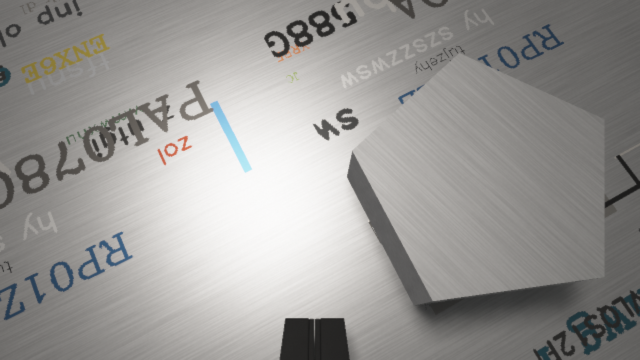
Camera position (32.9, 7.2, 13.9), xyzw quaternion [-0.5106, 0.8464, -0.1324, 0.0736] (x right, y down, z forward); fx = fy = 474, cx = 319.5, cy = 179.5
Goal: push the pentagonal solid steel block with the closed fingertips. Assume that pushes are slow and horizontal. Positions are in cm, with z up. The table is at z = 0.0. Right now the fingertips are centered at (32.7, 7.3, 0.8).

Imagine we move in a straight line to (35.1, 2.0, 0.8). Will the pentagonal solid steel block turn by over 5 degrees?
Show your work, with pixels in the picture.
The push goes from (314, 335) to (437, 169).
In the picture, it goes mostly up.
The center of mass is at (475, 186). Projected to the push's height, it's at (471, 190).
The push's line passes left of the center of mass.
Pushing up, left of the center of mass, turns it clockwise.
Answer: Yes
